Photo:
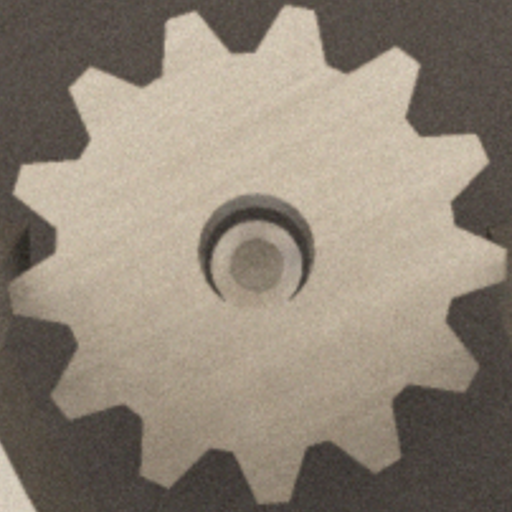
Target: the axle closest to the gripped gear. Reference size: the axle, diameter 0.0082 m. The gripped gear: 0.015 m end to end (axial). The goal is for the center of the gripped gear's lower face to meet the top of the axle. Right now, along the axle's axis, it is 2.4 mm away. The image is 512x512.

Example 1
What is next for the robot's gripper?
It's lined up and straight, so guide it straight on.
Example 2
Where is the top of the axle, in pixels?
[256, 265]
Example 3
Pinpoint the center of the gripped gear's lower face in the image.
[256, 259]
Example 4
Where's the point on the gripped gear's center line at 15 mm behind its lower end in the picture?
[256, 251]
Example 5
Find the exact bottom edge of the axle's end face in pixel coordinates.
[256, 292]
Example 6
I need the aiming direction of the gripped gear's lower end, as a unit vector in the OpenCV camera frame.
[-0.01, 0.07, 1.00]
